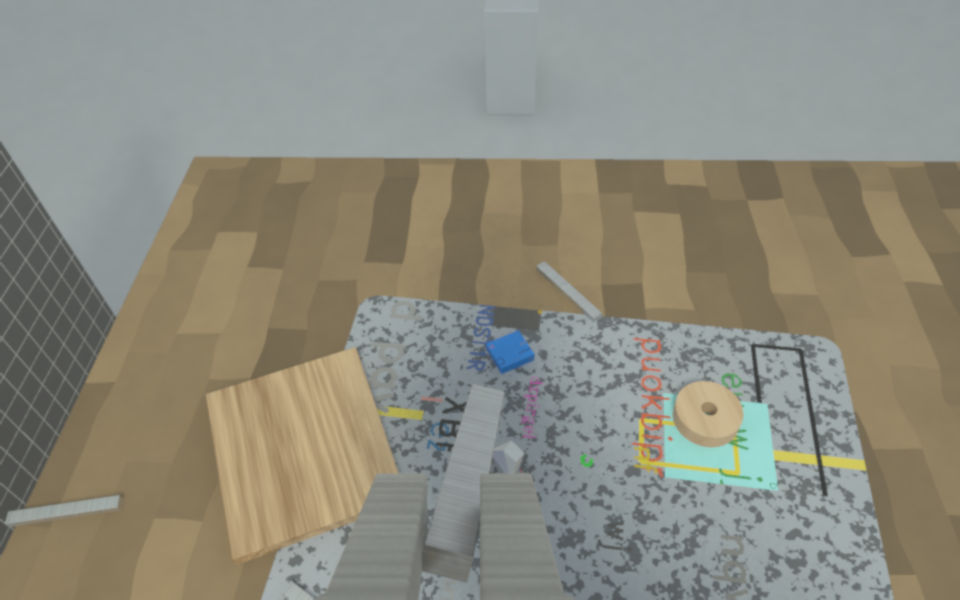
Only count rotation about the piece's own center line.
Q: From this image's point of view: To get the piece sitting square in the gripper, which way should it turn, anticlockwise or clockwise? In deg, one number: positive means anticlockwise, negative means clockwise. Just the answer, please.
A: 12
